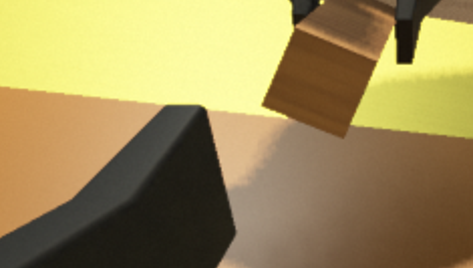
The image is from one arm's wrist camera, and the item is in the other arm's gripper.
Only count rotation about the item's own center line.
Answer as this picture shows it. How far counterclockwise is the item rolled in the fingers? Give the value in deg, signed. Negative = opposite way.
-21.4
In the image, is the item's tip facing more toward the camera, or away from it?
toward
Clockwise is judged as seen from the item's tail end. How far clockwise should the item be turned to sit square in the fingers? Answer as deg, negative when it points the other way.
+21.4
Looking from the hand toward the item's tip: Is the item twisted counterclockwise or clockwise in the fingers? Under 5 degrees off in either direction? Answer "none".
counterclockwise
